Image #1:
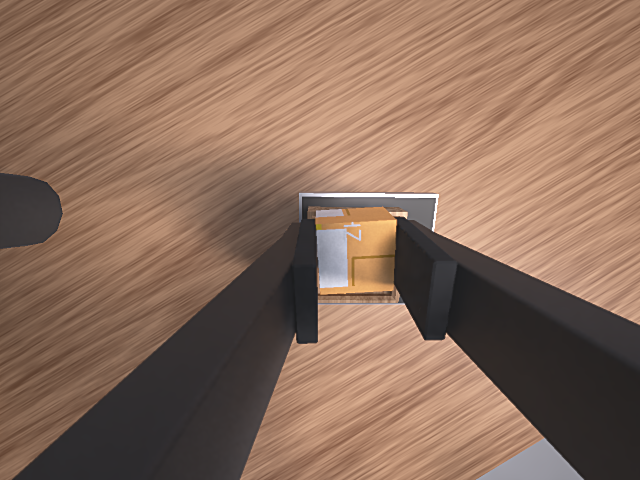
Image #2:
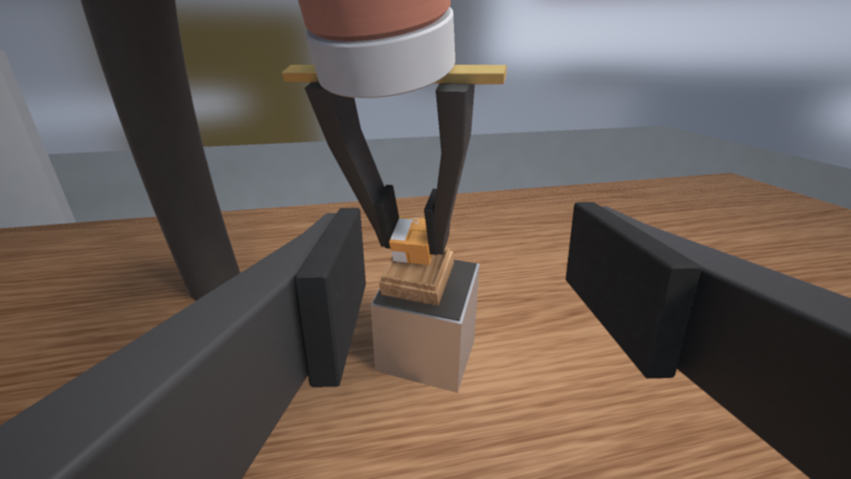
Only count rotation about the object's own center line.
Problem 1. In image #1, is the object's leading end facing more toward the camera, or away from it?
Away
